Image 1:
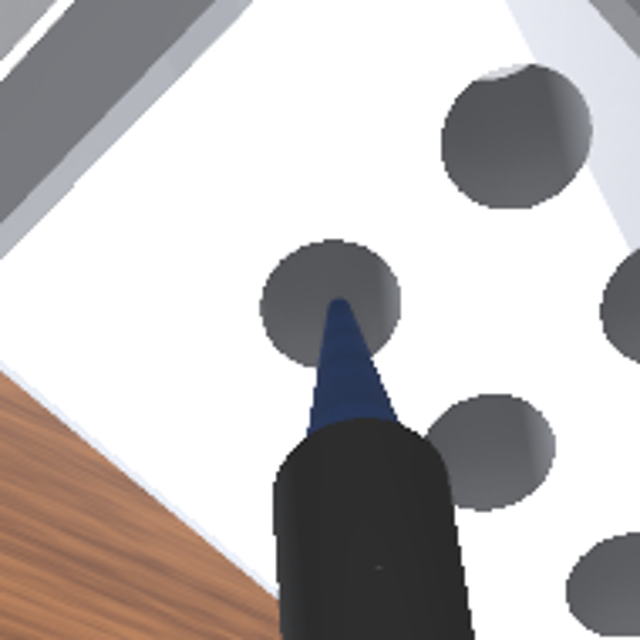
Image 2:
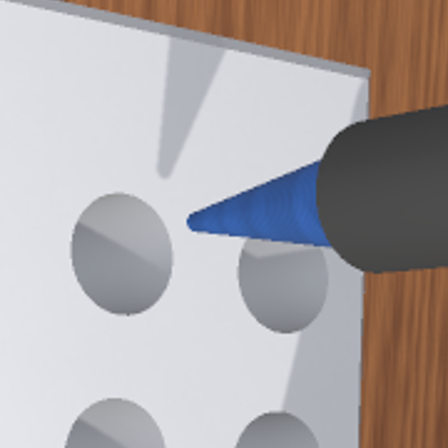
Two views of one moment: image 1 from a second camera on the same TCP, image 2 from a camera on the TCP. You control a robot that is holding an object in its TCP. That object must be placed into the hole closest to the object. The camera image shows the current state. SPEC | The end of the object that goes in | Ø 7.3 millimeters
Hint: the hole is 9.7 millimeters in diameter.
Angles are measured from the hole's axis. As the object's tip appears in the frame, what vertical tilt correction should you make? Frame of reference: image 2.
Tip tilted down
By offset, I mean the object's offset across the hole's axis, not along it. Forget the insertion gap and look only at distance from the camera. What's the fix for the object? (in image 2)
Move it toward the camera.
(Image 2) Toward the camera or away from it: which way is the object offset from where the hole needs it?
Away
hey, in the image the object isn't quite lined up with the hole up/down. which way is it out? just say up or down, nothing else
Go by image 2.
up
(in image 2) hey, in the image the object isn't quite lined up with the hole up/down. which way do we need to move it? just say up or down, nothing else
down
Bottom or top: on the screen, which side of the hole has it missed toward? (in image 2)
top
